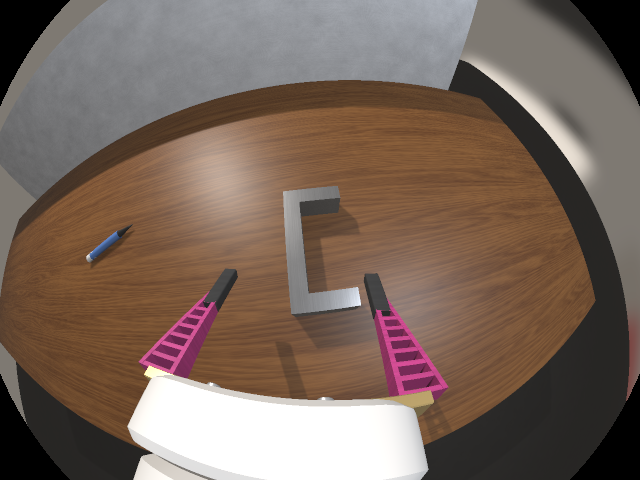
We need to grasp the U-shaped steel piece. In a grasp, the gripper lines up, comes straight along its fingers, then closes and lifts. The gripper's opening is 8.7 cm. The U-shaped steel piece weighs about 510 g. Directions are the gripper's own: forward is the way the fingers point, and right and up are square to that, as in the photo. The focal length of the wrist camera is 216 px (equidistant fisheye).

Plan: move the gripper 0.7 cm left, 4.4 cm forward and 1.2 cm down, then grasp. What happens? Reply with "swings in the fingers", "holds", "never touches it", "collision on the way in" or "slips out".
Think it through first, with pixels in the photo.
Open fingertips: (248, 257) and (346, 259)
Their height above the table: 0.7 cm
Way in: clear.
The fingers overlap it by 3.1 cm from their tips.
Width at the pads: 1.7 cm
Once gripped, the pads press on it head-on.
Weight: about 510 g
Center of mass: (308, 248)
The pads can hold that.
Answer: holds

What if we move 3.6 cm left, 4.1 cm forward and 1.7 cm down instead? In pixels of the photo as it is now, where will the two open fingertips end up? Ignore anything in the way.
(220, 262) and (312, 265)

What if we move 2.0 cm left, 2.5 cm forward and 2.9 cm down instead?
(232, 283) and (331, 288)

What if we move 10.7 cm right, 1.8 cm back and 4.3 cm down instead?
(385, 337) and (476, 325)

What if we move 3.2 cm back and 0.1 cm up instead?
(219, 301) and (372, 308)
